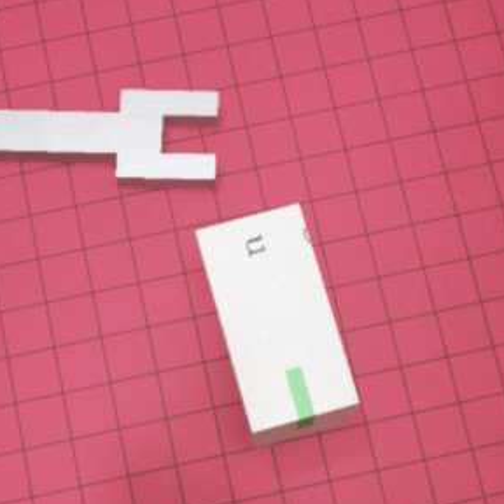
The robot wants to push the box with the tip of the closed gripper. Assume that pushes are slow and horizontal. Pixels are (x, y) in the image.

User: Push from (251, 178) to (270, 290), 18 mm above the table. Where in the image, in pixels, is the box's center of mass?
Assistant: (275, 331)

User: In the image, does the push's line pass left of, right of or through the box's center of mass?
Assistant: Through it

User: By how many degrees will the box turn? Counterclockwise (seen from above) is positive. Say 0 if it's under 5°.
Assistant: 0
